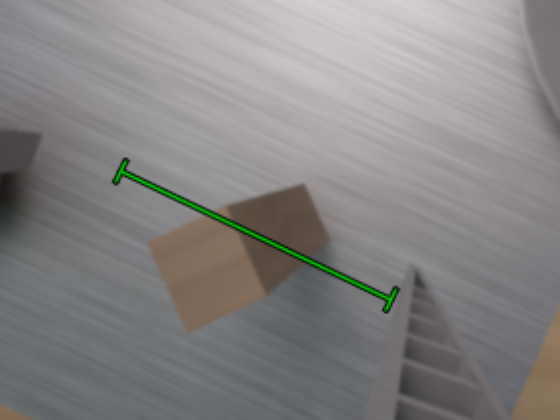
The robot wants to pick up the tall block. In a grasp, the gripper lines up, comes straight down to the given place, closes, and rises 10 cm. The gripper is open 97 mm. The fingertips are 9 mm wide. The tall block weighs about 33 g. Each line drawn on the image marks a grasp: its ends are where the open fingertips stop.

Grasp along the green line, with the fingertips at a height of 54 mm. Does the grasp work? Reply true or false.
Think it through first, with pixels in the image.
Open fingertips: (120, 171) and (390, 299)
Way in: clear.
The fingers overlap it by 43 mm from their tips.
Width at the pads: 33 mm
Once gripped, the pads press on it head-on.
Weight: about 33 g
Center of mass: (259, 241), 2 mm horizontally from the middle of where it's gripped
The pads can hold that.
Answer: true
